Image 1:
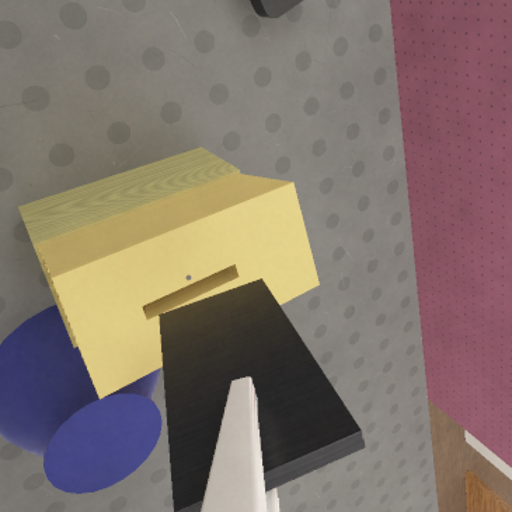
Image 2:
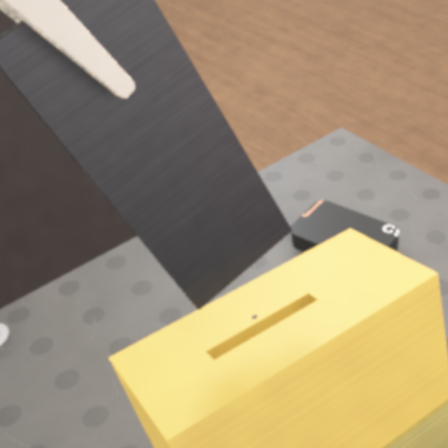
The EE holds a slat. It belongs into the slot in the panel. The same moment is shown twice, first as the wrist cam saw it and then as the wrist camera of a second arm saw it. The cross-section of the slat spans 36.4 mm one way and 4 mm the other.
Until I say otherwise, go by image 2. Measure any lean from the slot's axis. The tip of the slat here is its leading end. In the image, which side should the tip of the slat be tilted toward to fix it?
Left

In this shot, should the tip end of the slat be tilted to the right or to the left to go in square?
It should be tilted to the left.

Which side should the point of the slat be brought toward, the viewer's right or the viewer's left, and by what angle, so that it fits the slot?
The viewer's left, 14°

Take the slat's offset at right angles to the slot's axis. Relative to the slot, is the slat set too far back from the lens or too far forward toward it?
Too far back from the lens, 2 mm.

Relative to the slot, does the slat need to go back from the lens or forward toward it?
Forward toward the lens, 2 mm.

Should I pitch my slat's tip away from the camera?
No.

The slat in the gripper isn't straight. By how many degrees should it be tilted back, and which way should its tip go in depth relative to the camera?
5°, tip toward the camera

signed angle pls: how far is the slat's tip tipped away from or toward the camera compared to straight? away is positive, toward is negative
+5°
